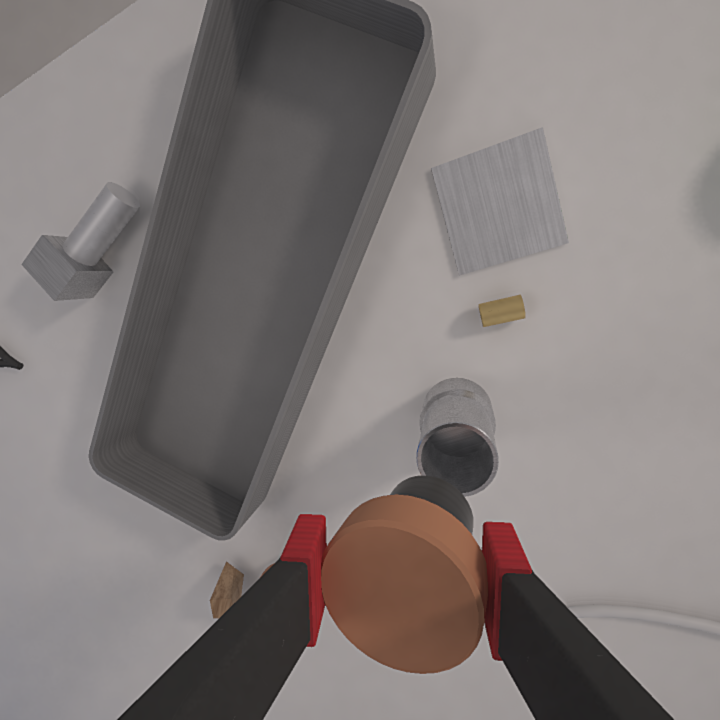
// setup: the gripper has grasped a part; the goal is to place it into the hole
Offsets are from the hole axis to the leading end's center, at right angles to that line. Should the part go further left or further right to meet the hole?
right
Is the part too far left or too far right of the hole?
left
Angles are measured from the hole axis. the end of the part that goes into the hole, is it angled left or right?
right
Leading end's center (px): [429, 515]
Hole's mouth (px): [456, 460]
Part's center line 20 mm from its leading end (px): [412, 558]
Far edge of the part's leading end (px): [427, 553]
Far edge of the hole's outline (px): [454, 493]
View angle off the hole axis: 24°
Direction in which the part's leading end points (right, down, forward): [0.36, -0.20, 0.91]
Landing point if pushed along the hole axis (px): [436, 456]
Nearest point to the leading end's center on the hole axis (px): [456, 521]
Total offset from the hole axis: 7.7 mm
